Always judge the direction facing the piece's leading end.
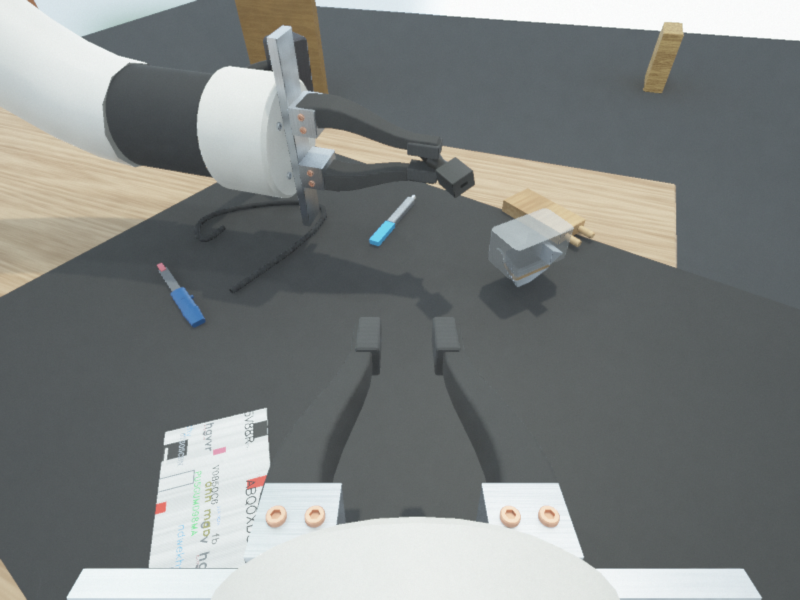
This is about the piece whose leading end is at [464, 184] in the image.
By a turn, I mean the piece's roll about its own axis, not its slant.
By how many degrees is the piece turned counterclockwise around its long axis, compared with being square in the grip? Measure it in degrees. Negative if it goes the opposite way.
+18
